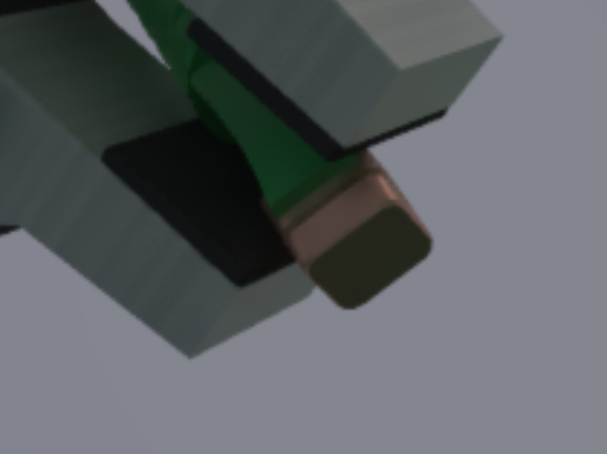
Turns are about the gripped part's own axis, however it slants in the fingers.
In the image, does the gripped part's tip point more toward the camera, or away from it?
toward

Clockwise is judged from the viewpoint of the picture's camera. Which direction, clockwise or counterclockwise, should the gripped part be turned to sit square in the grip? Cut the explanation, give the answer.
counterclockwise

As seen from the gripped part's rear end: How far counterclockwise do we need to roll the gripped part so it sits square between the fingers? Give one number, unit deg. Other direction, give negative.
-26
